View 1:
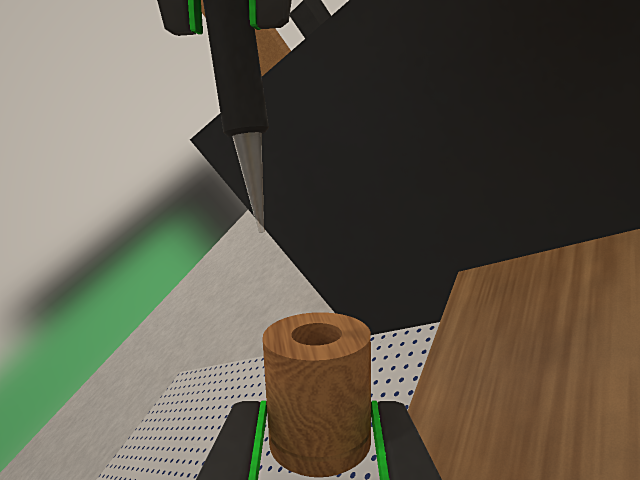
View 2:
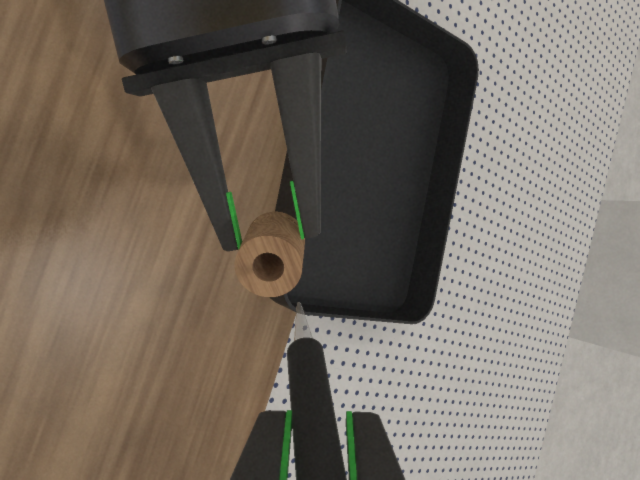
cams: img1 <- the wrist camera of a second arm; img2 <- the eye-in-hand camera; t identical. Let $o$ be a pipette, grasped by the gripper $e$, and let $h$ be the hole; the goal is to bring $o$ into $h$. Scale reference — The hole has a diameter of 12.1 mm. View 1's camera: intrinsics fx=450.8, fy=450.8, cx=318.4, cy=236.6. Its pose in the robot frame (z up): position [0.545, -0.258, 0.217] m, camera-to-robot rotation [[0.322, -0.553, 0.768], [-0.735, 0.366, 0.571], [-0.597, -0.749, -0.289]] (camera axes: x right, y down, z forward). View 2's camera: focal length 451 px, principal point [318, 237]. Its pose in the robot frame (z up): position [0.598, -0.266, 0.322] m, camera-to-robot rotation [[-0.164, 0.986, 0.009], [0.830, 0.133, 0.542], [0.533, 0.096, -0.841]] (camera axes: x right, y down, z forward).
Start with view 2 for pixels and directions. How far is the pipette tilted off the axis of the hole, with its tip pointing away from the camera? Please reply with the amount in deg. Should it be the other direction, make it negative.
-4.0

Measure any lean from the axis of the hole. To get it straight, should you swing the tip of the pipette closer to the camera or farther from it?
farther
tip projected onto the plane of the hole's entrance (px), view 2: [302, 271]
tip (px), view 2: [298, 303]
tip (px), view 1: [261, 232]

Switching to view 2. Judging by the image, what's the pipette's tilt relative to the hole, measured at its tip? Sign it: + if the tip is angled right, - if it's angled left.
-8.0°

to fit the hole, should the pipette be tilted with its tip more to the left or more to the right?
right
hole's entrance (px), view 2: [268, 267]
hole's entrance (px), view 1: [316, 333]
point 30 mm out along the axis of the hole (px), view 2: [257, 307]
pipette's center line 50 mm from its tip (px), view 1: [228, 10]
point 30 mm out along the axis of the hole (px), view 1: [312, 209]
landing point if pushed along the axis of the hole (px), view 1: [267, 327]
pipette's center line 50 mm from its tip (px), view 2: [314, 428]
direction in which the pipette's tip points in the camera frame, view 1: [0.13, 0.98, 0.11]
